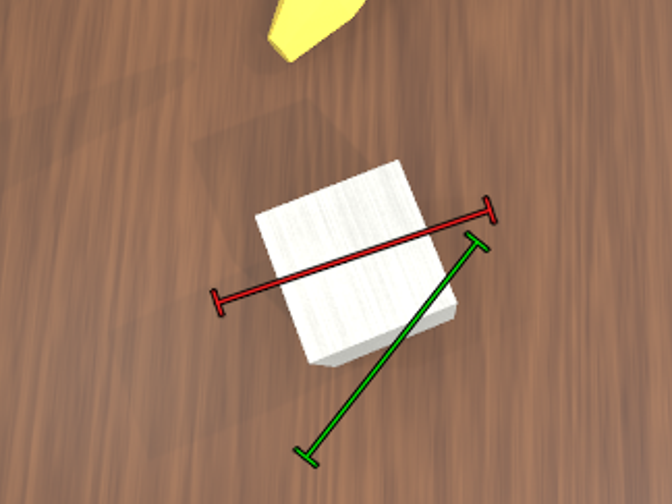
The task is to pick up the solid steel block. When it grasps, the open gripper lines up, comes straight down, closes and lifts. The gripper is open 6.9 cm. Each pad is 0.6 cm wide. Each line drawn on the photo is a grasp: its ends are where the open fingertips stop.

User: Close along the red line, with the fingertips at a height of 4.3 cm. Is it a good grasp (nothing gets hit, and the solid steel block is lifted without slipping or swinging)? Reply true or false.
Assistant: true
